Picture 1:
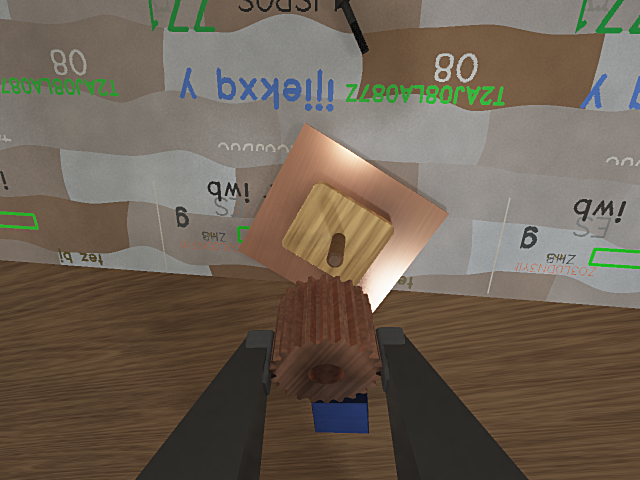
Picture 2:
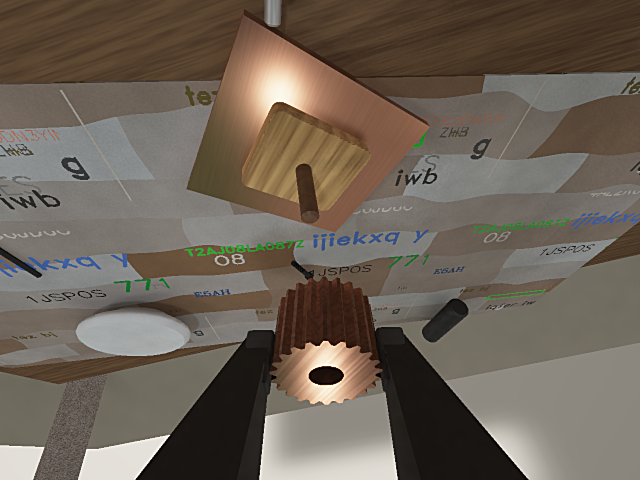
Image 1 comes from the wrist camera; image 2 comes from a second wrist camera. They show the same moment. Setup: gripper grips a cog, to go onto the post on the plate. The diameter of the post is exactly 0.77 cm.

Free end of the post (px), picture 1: (334, 261)
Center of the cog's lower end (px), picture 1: (324, 309)
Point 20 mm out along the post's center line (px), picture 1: (331, 280)
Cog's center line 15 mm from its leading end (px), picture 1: (325, 348)
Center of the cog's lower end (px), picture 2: (324, 310)
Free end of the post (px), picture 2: (310, 219)
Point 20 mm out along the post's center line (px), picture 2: (316, 259)
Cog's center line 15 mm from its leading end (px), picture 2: (325, 350)
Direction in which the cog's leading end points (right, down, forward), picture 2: [-0.02, -0.58, 0.81]
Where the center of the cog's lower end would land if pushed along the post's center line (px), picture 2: (311, 218)
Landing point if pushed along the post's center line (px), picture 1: (333, 261)
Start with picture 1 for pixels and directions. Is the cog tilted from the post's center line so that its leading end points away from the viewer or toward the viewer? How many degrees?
16° toward
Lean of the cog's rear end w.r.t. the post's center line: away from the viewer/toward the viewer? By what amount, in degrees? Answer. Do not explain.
16° away
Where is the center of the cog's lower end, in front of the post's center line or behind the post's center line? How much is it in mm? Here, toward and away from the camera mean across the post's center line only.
0.4 mm behind
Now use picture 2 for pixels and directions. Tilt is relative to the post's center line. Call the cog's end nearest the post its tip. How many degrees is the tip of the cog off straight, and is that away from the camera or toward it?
17°, away from the camera
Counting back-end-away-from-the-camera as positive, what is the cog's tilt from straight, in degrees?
-17 degrees
